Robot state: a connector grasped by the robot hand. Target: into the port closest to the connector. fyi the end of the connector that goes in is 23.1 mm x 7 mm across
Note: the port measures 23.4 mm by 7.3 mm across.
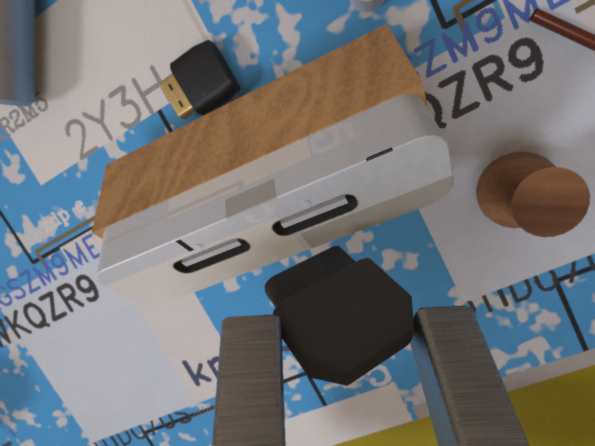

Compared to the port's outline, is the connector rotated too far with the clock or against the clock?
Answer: with
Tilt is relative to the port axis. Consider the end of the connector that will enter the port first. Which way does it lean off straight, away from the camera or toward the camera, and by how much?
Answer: Away from the camera, 9°
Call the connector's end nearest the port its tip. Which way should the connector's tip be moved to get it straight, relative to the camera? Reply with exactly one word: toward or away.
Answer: toward
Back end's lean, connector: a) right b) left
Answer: a
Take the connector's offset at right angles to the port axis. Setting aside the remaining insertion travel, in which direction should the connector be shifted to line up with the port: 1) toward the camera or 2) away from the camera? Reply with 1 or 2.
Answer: 1
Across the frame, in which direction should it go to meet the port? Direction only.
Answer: right
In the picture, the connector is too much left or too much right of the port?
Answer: Too much left
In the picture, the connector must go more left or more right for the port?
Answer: More right
